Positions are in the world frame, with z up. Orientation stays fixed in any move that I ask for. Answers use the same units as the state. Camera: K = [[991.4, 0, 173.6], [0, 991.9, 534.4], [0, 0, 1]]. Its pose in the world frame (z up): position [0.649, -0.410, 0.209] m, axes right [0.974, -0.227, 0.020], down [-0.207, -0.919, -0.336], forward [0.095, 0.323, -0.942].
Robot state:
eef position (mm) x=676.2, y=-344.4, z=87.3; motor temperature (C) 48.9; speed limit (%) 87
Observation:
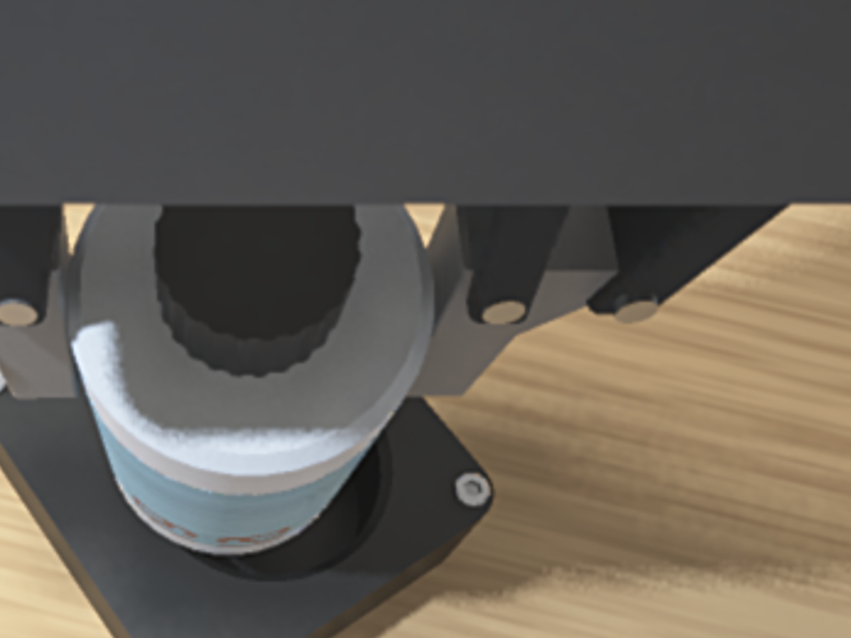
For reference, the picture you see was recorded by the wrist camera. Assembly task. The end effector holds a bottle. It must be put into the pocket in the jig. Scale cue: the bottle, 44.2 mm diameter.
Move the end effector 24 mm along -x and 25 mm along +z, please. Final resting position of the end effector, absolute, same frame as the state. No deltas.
x=652.2, y=-344.4, z=112.3

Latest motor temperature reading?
48.9 C
